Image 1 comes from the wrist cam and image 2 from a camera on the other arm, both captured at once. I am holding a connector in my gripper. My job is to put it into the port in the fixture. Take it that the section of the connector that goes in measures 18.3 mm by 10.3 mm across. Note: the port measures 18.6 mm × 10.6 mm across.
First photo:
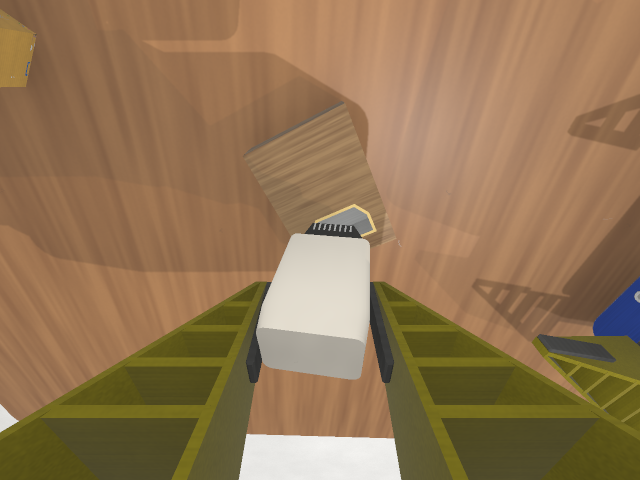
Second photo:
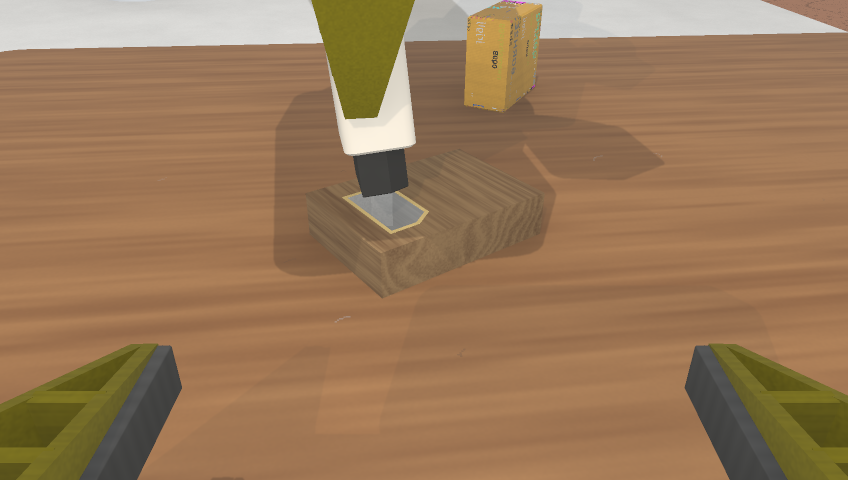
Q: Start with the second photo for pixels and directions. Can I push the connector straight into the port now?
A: Not yet. Swing the connector's back end 6° right and 8° to the near side, pivoting on its tip. Twist it 25° counterclockwise, as seen from its back end. Move the connector 1.3 mm right and 3.0 mm to the near side. Then slide it straight in.
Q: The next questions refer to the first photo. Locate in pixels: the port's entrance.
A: x=341, y=227
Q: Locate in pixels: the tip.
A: x=333, y=237
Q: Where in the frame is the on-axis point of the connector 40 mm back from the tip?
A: x=311, y=348
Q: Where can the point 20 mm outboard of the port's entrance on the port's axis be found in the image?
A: x=347, y=261
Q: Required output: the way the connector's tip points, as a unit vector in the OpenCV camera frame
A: [0.15, -0.57, 0.81]
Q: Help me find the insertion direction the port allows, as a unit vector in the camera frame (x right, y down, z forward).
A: [0.00, -0.50, 0.87]
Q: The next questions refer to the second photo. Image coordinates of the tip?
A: x=381, y=181
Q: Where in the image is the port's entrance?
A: x=388, y=207
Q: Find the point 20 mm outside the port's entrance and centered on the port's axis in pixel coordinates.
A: x=386, y=122
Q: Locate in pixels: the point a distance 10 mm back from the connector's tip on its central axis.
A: x=375, y=138
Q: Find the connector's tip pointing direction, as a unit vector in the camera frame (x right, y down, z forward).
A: [0.10, 0.91, 0.40]
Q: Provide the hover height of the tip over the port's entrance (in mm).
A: 4.9 mm
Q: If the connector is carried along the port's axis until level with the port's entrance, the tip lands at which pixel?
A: x=382, y=201
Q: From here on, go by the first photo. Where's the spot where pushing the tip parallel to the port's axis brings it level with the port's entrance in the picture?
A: x=332, y=230
